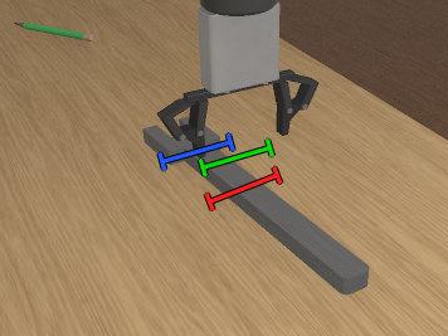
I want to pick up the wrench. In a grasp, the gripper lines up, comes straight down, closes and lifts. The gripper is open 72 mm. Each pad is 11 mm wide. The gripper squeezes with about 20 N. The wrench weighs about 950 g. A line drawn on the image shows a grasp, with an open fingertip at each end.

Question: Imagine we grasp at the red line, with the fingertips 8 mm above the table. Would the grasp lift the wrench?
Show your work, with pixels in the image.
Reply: Open fingertips: (209, 201) and (277, 175)
Way in: clear.
The fingers overlap it by 7 mm from their tips.
Width at the pads: 25 mm
Once gripped, the pads press on it head-on.
Weight: about 950 g
Center of mass: (238, 185), 7 mm horizontally from the middle of where it's gripped
The pads can hold that.
Answer: Yes
